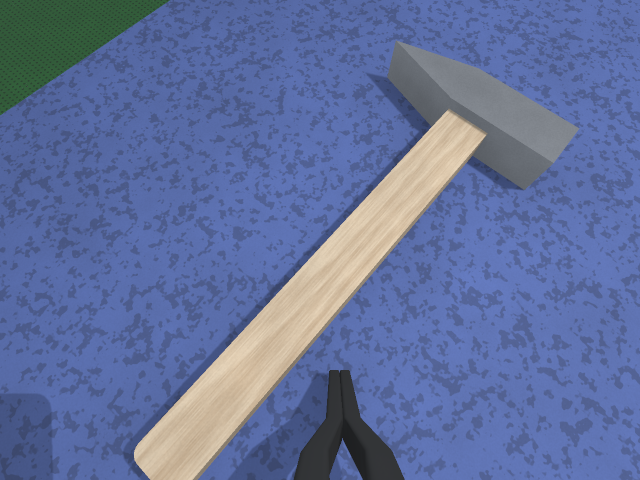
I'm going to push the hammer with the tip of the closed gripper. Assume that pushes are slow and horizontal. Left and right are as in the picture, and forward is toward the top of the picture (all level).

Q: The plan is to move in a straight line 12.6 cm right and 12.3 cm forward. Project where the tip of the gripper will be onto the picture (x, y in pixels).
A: [569, 138]

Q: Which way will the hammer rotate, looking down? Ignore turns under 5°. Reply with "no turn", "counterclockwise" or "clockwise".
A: counterclockwise

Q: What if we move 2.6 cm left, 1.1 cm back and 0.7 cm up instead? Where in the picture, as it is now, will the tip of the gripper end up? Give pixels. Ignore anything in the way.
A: [274, 410]
